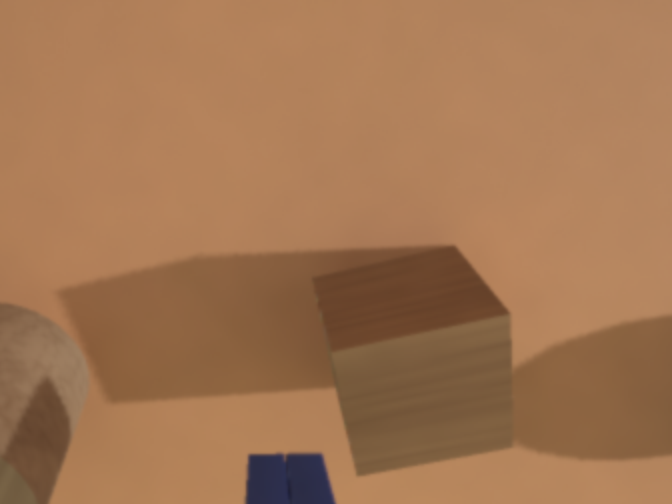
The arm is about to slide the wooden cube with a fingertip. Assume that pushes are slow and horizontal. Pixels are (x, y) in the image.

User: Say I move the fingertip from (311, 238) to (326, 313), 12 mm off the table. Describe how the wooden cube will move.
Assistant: It slides, and turns counterclockwise by about 20° (seen from above).
